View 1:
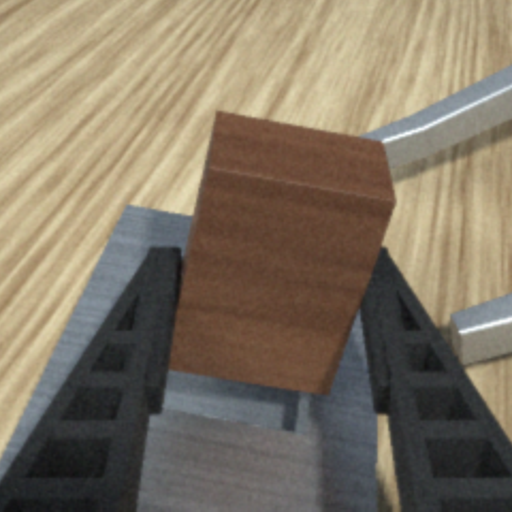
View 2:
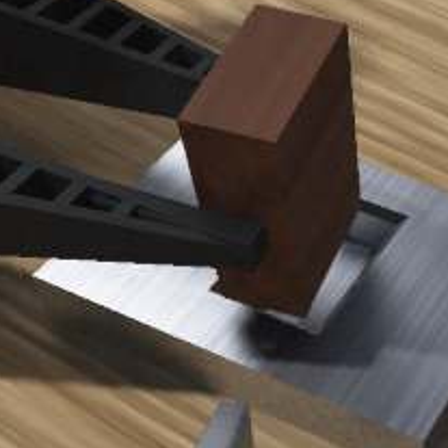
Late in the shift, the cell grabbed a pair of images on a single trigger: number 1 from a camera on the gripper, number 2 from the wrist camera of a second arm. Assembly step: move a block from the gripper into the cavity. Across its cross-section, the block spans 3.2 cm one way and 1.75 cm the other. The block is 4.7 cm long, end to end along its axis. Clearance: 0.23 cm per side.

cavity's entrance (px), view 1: (213, 360)
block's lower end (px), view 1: (247, 345)
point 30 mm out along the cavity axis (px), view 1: (226, 243)
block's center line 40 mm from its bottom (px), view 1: (292, 187)
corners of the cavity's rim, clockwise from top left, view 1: (142, 304), (307, 335), (296, 424), (110, 387)
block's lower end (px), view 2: (294, 249)
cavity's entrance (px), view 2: (313, 251)
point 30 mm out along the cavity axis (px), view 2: (308, 140)
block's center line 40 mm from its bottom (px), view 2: (270, 102)
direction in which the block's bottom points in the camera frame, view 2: [-0.03, 0.60, 0.80]
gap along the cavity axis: 6.0 mm
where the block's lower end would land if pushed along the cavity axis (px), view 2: (296, 270)
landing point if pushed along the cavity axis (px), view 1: (245, 367)
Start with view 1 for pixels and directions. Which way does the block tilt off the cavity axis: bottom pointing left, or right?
left
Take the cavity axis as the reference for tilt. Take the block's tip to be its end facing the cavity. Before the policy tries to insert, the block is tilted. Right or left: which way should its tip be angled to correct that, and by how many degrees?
Right, 6 degrees
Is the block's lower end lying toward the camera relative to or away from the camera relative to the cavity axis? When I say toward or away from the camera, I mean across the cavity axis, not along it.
toward
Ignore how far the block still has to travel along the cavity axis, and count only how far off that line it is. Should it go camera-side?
No.
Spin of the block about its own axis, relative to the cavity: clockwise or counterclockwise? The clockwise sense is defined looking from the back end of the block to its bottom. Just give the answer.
counterclockwise
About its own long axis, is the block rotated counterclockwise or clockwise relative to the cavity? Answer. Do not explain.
counterclockwise
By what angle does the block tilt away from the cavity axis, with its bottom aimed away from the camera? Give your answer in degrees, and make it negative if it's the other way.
1
